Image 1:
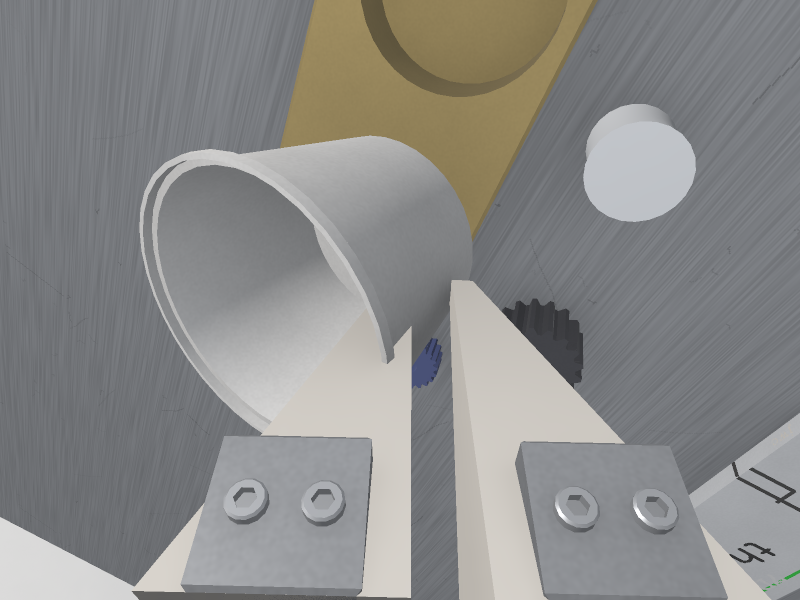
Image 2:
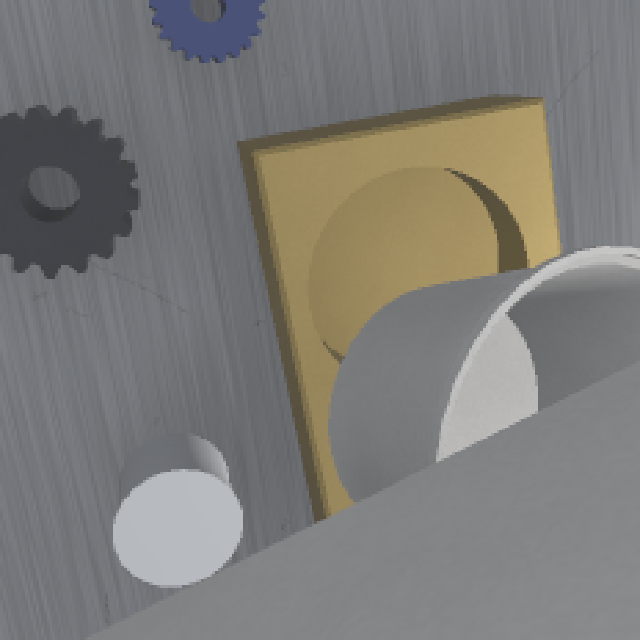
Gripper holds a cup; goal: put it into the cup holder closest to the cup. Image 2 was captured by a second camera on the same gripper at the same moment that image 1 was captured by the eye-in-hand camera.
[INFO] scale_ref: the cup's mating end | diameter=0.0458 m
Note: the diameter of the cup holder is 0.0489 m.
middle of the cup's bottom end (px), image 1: (385, 234)
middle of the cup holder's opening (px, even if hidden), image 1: (372, 219)
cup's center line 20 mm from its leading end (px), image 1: (331, 269)
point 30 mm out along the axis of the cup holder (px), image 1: (336, 266)
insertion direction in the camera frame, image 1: [0.27, -0.52, 0.81]
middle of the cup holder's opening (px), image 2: (422, 282)
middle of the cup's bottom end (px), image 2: (441, 410)
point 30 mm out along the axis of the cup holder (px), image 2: (472, 318)
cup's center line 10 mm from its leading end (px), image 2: (474, 419)
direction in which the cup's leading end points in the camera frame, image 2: [-0.54, -0.03, 0.84]
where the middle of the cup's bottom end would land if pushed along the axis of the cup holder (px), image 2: (394, 359)
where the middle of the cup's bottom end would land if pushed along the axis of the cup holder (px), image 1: (417, 187)

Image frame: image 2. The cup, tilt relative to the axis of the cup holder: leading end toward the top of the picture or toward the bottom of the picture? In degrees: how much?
9° down

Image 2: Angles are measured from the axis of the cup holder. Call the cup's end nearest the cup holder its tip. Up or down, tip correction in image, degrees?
Up 9°

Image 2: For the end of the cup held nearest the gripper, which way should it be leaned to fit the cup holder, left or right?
left

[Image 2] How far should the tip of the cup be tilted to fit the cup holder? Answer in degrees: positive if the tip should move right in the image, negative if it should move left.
+16°

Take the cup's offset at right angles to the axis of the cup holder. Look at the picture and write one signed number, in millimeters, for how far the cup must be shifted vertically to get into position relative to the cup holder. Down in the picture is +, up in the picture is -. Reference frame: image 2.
-16.5 mm

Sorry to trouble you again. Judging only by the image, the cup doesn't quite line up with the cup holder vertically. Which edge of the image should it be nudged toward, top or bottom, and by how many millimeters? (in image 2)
Top, 16.5 mm

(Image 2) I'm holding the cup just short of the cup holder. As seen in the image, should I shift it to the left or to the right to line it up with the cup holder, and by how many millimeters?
To the right, 6.2 mm

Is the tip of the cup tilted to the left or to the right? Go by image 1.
The tip is tilted to the right.

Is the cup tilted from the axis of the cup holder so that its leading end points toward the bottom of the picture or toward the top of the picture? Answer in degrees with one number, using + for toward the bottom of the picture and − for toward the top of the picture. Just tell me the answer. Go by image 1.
0
